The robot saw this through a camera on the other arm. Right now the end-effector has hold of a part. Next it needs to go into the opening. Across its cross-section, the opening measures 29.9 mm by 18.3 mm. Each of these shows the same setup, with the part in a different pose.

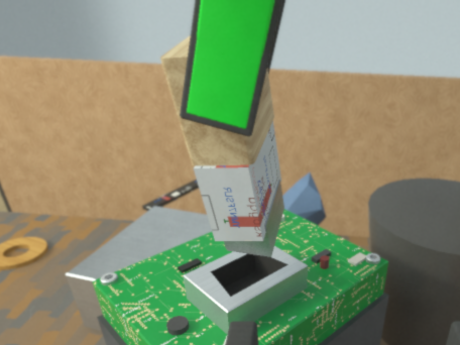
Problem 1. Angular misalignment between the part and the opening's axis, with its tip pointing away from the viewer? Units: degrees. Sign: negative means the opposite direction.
6
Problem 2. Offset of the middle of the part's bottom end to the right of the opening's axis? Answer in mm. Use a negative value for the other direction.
4.5
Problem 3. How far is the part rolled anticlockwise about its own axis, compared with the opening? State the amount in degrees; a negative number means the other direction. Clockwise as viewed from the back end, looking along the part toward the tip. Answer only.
38
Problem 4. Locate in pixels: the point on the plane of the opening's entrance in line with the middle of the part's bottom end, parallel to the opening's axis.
[258, 274]

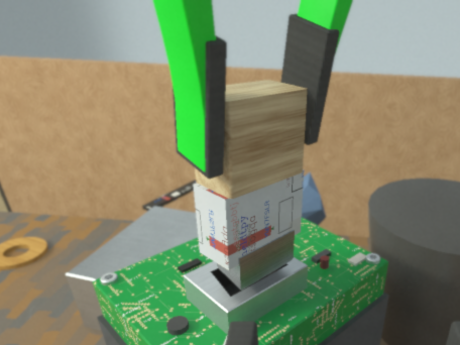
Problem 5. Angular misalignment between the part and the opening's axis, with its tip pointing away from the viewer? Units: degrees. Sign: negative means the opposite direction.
-1
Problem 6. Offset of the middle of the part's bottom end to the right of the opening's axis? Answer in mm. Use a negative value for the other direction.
2.6
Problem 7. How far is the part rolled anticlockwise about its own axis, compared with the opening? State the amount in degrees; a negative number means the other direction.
4
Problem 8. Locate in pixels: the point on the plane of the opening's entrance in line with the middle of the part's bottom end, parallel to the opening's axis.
[253, 273]
